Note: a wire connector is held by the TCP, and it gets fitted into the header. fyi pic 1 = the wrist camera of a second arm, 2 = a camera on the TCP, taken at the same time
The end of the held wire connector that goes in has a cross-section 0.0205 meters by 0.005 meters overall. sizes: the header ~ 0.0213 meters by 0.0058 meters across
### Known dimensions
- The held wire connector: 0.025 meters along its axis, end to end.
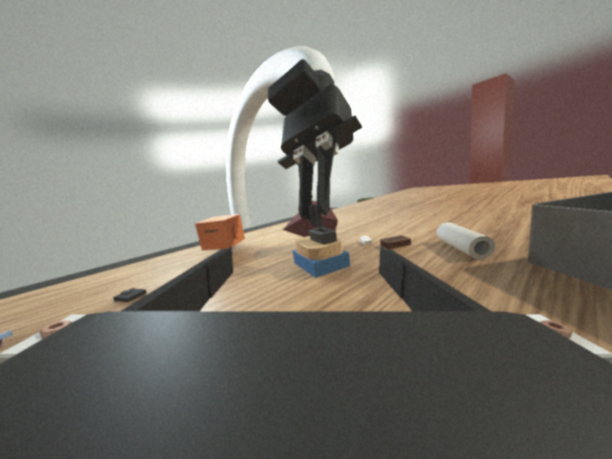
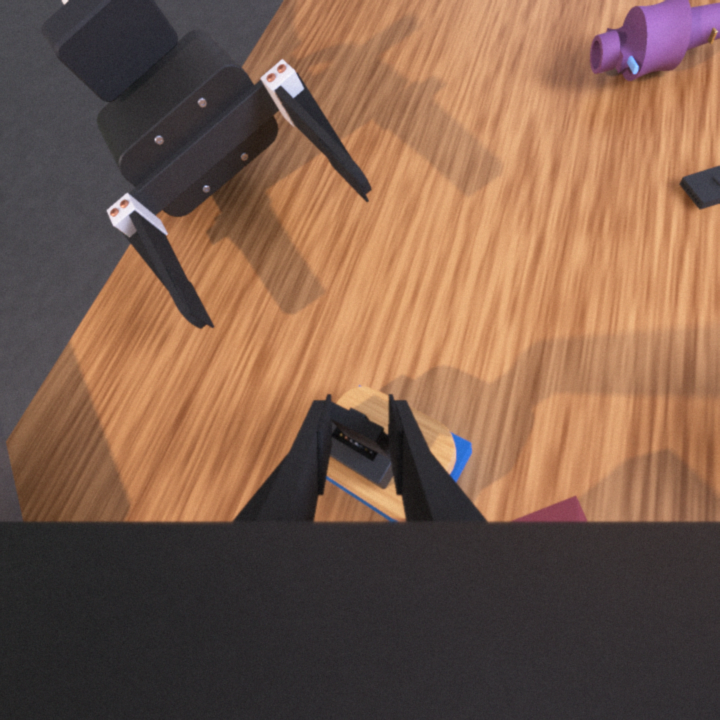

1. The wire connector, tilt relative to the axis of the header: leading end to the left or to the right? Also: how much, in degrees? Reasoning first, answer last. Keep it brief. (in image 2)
Leading end at [370, 441]
20 mm back along its center line: [356, 425]
If it were straight, that would be at [357, 425]
The difference has a component of 1.7 px to the left
At about 2.79 px/mm, that's 1.7 / 2.79 = 0.6 mm
Its upper end leans asin(0.6 / 20) = 2° that way, so its leading end points to the right
So: 2° right
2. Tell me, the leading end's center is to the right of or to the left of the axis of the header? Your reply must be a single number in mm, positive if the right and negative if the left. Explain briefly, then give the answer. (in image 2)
Leading end at [370, 441], header at [354, 442]
Gap along the axis ≈ 5.1 mm
Pushed straight in, it lands at [373, 444]
Its miss has a component of 18.6 px to the right
Scale that way ≈ 2.43 px/mm
Offset = 18.6 / 2.43 = 7.7 mm
So: 7.7
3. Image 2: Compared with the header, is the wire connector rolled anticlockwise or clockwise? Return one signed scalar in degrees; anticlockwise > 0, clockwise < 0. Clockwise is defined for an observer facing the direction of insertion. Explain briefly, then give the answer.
Across its leading end, its midline runs from [367, 447] to [373, 435]
Matched to the header, that would run from [367, 447] to [374, 435]
So it's rolled about 2° anticlockwise
So: 2
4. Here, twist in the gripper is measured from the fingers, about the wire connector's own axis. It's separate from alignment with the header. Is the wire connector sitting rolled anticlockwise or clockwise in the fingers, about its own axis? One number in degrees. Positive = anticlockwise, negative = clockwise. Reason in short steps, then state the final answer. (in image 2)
Across its leading end, its midline runs from [367, 447] to [373, 435]
Square in the fingers, that would run from [370, 447] to [370, 435]
So it's rolled about 31° clockwise
So: -31
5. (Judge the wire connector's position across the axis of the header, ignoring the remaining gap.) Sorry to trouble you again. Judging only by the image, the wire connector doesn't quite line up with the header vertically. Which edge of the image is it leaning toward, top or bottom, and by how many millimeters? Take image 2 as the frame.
Bottom, 1.6 mm
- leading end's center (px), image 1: [316, 225]
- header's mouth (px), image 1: [322, 230]
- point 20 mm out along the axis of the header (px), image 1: [319, 213]
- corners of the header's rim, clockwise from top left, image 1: [315, 229], [319, 228], [328, 231], [324, 232]
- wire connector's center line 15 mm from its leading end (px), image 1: [315, 213]
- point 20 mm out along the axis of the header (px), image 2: [340, 427]
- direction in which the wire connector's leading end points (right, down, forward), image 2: [0.27, 0.44, 0.85]
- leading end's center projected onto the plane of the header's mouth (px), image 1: [317, 230]
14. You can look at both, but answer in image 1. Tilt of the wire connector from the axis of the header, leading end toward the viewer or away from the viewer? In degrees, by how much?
2° away
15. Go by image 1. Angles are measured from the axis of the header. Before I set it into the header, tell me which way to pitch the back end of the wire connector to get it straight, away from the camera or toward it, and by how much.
Away from the camera by 2°
